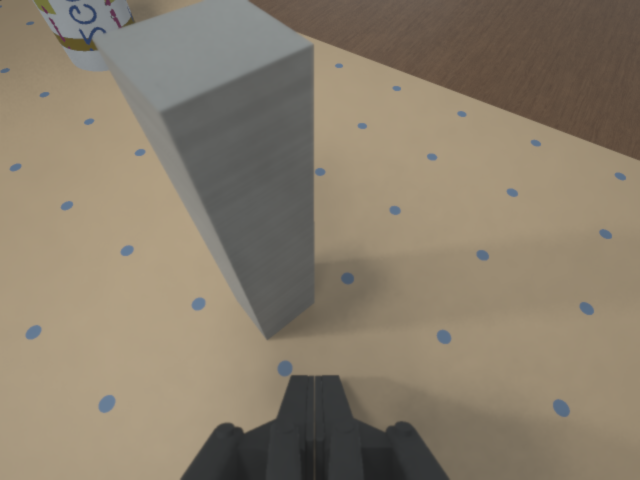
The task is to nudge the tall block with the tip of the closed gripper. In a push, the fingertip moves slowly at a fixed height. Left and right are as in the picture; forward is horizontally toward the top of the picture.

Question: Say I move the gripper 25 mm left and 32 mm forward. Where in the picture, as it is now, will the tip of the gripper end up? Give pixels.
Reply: (256, 315)

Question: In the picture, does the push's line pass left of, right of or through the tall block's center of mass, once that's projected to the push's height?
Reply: Left of it

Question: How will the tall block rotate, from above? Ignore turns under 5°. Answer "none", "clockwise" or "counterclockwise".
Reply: clockwise

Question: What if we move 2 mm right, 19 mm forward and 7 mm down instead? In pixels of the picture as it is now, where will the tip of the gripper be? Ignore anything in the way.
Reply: (320, 349)

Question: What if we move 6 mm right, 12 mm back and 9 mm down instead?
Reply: (330, 435)
